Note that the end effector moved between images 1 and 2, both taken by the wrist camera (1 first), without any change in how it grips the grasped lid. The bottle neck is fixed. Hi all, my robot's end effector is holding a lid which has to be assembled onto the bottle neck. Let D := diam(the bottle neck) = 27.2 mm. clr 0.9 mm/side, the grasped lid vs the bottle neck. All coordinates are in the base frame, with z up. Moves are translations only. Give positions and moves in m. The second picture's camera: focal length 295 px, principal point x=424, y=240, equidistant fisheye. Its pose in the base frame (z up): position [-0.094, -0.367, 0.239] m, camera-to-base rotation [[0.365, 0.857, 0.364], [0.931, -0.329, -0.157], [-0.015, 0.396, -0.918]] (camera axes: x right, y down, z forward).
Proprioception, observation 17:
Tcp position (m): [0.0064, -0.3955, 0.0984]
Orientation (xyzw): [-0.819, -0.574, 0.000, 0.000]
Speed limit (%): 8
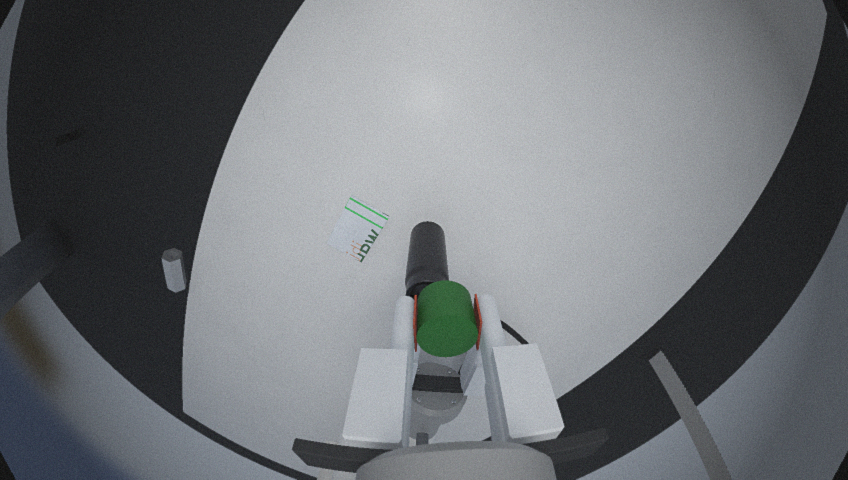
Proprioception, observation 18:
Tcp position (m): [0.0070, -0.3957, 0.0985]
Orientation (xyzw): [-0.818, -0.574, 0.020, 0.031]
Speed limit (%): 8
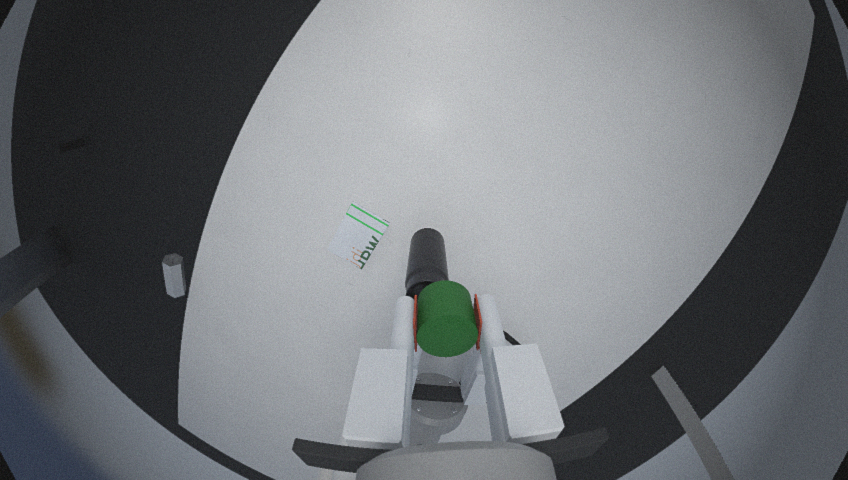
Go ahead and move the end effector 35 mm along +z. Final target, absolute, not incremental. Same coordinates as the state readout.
[0.0070, -0.3957, 0.1335]

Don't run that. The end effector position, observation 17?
[0.0064, -0.3955, 0.0984]
